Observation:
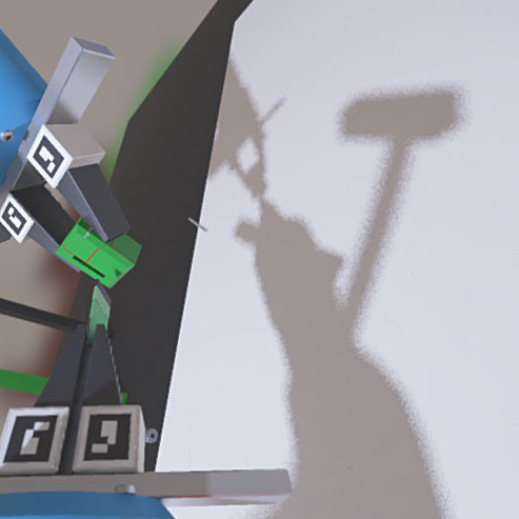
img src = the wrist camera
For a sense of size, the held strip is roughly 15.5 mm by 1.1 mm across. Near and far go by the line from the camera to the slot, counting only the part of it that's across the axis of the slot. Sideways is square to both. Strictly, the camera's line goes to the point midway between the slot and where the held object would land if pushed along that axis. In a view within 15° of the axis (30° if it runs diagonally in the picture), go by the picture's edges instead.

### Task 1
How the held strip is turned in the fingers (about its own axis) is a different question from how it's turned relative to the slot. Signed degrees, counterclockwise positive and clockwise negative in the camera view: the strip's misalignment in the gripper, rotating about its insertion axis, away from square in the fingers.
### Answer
11°
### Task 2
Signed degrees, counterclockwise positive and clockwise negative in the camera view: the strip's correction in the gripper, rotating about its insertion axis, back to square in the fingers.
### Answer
-11°
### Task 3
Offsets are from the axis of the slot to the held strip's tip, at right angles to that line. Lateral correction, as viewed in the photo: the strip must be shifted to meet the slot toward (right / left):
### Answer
Left
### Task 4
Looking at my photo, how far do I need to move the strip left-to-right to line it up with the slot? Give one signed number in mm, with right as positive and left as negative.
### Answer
-10 mm
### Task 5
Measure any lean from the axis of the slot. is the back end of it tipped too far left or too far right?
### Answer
right
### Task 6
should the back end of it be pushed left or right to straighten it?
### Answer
left
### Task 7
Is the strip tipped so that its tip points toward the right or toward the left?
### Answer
Its tip points toward the left.
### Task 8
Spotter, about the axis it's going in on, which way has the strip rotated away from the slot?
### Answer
Clockwise
